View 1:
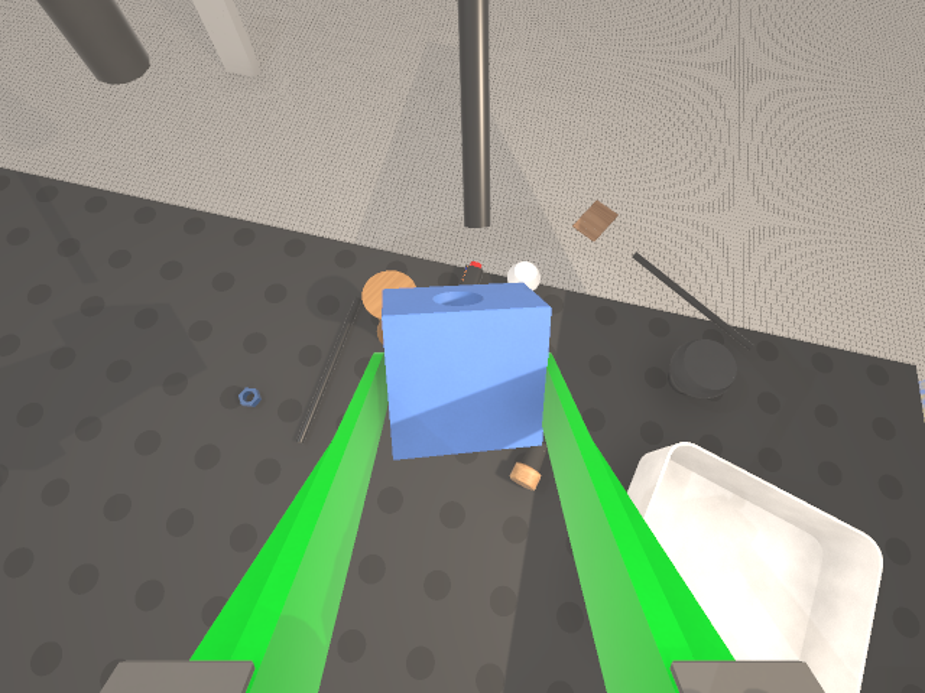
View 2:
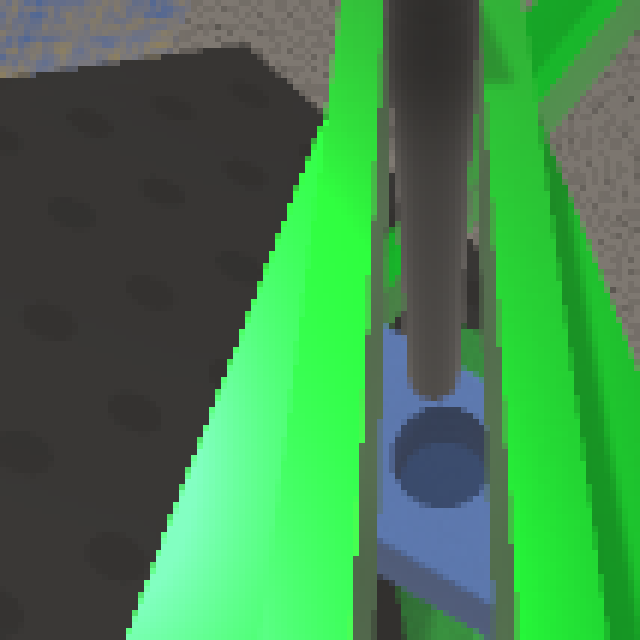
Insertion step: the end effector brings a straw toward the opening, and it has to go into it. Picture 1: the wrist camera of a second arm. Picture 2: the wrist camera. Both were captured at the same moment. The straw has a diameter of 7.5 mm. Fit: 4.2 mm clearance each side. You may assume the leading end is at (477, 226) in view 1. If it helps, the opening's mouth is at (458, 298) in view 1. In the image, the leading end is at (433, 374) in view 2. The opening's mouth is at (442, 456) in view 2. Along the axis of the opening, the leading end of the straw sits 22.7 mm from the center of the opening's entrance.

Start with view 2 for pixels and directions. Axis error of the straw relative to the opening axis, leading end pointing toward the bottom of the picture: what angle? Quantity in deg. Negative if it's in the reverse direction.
-1
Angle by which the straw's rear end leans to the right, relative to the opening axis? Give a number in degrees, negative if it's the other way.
+1
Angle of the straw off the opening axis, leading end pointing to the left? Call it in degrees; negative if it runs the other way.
+1
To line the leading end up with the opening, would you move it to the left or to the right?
Right
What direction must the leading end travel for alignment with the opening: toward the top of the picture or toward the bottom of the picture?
Down
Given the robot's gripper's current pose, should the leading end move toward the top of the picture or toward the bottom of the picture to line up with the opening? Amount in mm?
7.7 mm down
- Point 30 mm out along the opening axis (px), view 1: (456, 197)
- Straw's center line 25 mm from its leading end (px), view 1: (475, 128)
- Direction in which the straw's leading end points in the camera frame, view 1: [0.03, 0.93, 0.37]
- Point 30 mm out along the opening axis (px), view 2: (440, 417)
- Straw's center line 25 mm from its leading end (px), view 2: (433, 336)
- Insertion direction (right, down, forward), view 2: [-0.02, 0.43, 0.90]
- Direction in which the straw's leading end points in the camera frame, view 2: [-0.04, 0.41, 0.91]
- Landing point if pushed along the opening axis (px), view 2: (435, 406)
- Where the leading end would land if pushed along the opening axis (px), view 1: (477, 303)
